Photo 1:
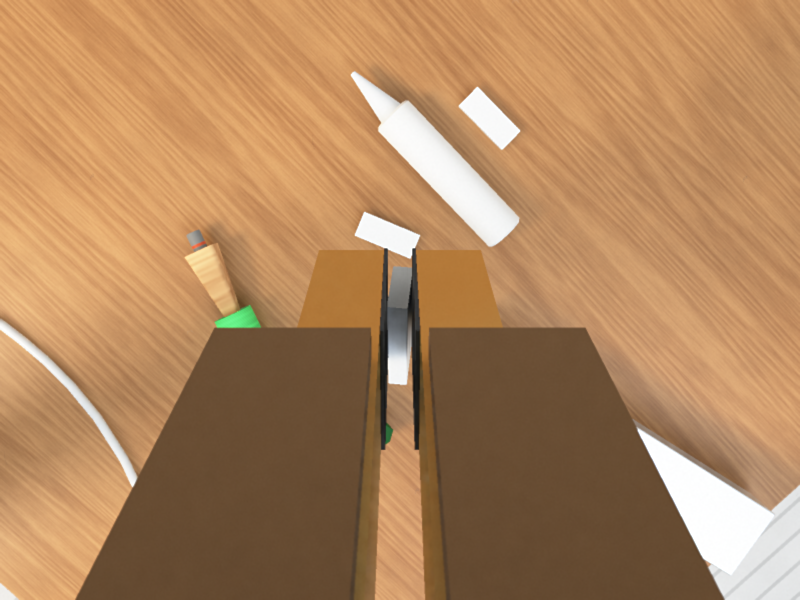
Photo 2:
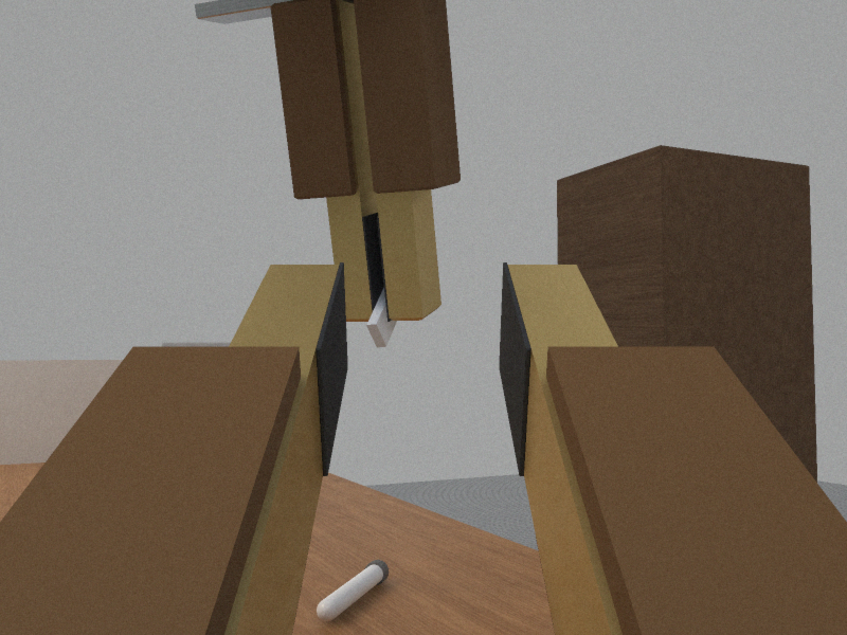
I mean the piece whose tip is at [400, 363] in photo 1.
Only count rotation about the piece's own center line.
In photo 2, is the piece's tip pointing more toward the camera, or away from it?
toward
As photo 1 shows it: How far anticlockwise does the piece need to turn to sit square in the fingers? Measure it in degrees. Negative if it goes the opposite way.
6
